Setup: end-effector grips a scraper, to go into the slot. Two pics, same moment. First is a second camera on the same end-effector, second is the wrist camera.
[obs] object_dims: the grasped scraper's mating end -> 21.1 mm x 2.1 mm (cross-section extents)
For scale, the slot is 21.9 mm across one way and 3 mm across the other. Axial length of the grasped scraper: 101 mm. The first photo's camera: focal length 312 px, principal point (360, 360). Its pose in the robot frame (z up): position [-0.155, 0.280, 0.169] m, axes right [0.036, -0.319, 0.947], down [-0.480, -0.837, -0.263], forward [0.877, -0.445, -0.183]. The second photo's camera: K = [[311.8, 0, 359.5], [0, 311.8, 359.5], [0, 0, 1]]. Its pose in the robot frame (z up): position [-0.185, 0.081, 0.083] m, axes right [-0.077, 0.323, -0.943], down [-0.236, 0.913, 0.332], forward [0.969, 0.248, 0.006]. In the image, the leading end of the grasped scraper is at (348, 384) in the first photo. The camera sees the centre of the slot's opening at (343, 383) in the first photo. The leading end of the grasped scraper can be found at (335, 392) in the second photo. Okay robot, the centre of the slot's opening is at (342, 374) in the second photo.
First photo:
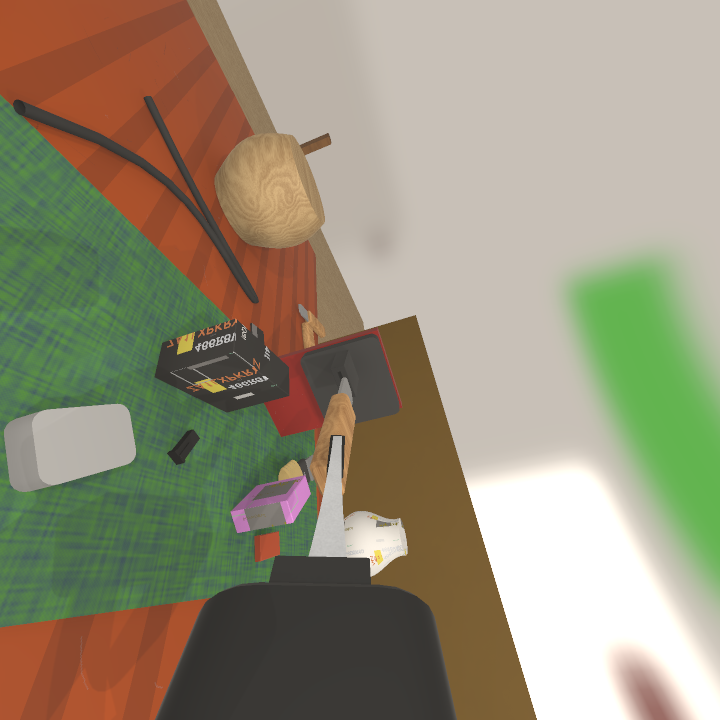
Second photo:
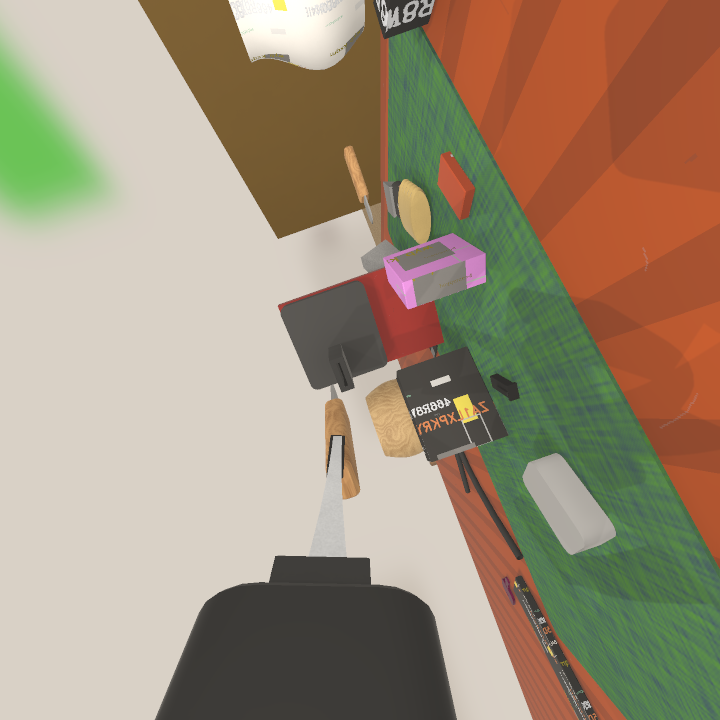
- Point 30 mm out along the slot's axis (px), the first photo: (338, 401)
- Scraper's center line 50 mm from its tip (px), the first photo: (340, 421)
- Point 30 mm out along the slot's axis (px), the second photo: (344, 390)
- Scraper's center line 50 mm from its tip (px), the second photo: (338, 426)
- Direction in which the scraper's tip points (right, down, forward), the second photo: [-0.11, -0.33, 0.94]
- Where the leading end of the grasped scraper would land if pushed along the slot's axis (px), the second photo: (334, 383)
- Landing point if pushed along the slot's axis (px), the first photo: (350, 375)

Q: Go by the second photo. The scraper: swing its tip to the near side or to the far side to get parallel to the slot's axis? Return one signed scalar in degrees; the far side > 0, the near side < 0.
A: 0

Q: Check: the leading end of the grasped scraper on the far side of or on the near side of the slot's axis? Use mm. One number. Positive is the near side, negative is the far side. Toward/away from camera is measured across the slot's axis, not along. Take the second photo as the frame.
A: -7.0

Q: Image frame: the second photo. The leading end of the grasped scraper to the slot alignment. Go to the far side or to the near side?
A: Near side

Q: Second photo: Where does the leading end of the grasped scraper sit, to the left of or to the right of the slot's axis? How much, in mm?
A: Left, 6.9 mm

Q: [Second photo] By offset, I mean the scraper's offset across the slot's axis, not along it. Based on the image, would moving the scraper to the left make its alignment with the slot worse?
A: Yes

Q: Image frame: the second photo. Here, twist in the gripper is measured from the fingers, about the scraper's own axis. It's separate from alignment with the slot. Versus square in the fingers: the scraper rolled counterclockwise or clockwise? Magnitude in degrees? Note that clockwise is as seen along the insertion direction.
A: Counterclockwise, 20 degrees
